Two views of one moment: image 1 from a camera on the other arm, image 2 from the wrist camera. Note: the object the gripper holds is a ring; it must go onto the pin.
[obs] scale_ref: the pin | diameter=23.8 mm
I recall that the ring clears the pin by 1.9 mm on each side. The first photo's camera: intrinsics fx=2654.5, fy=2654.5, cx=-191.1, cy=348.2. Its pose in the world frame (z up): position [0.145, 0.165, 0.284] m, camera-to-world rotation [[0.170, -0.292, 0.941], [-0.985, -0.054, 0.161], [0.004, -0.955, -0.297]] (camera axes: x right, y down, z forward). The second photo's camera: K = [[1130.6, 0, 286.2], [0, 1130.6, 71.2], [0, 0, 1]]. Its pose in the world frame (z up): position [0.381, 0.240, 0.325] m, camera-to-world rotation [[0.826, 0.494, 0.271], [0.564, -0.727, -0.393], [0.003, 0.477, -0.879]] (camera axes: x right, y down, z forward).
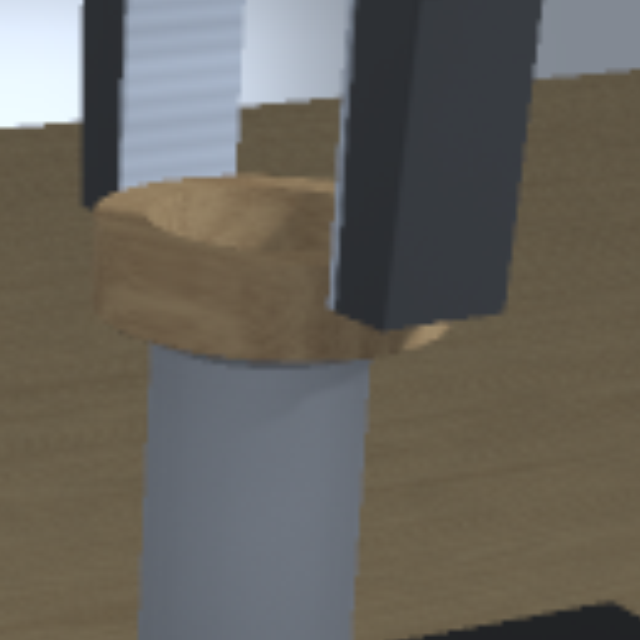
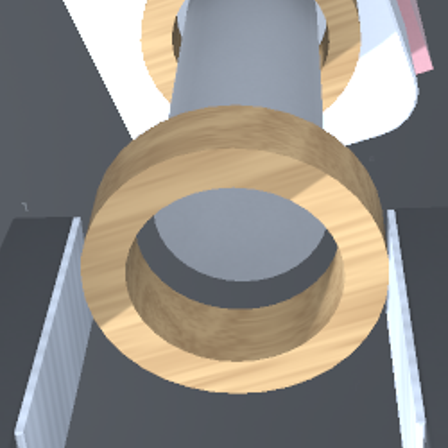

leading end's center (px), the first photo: (269, 310)
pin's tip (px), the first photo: (260, 336)
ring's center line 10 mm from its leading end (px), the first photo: (274, 221)
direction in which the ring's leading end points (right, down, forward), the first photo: [0.00, 0.95, 0.30]
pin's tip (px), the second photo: (241, 212)
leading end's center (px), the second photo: (238, 229)
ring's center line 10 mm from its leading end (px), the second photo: (235, 276)
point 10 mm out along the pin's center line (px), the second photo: (238, 257)
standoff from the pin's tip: 3 mm
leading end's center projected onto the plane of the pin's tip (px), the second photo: (238, 215)
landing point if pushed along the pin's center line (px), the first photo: (267, 336)
